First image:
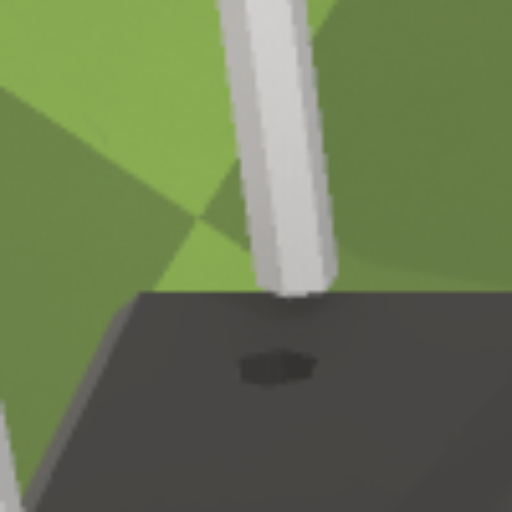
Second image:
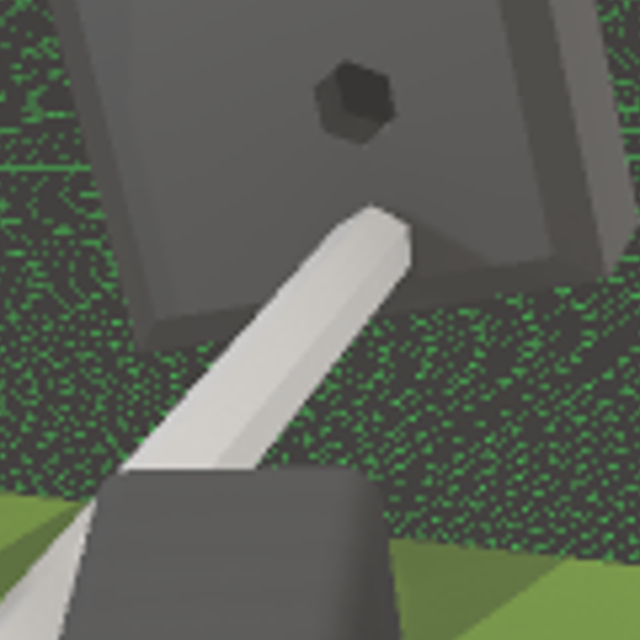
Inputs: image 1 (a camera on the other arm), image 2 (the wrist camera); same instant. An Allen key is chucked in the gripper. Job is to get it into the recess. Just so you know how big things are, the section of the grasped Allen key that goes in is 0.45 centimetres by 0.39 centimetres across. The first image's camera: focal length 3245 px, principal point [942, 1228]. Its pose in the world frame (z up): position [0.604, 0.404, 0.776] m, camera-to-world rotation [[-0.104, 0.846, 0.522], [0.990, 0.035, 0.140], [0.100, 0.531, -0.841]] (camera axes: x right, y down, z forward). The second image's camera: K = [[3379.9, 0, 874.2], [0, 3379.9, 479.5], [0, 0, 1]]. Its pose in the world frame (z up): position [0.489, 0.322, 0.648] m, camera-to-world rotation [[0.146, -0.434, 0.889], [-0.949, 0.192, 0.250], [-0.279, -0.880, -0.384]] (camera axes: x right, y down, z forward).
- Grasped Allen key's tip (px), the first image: [298, 284]
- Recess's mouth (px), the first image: [274, 367]
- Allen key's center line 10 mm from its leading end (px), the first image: [274, 101]
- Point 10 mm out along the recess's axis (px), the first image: [249, 182]
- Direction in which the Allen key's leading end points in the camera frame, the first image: [0.00, 0.78, 0.62]
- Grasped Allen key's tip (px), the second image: [375, 243]
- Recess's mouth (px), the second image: [355, 103]
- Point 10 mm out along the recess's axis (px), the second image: [314, 143]
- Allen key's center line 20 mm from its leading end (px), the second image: [292, 343]
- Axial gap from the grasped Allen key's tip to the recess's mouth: 1.5 mm
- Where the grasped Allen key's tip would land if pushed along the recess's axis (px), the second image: [380, 237]
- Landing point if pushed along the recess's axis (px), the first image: [301, 310]

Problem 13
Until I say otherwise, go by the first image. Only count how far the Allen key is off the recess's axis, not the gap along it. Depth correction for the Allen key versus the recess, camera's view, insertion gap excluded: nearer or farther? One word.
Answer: nearer

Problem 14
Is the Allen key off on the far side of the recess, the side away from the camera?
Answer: Yes

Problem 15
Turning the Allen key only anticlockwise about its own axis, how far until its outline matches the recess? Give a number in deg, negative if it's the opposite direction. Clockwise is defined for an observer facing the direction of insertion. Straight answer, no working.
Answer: 10

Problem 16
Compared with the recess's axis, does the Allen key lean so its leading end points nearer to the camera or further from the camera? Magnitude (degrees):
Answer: 0°

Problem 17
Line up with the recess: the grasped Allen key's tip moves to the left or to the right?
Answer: Left

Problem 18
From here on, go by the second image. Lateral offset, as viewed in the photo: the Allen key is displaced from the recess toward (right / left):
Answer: Right

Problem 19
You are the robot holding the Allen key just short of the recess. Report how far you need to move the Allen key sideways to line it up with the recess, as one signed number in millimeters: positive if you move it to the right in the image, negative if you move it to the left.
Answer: -1.1 mm
